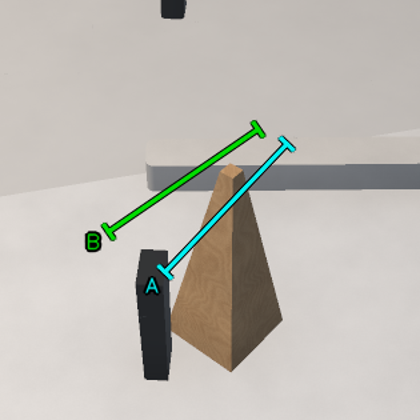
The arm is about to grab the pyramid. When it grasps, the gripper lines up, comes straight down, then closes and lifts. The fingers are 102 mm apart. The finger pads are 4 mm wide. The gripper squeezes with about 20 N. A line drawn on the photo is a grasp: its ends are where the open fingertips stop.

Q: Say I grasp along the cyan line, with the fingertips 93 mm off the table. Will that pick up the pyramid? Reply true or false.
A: true
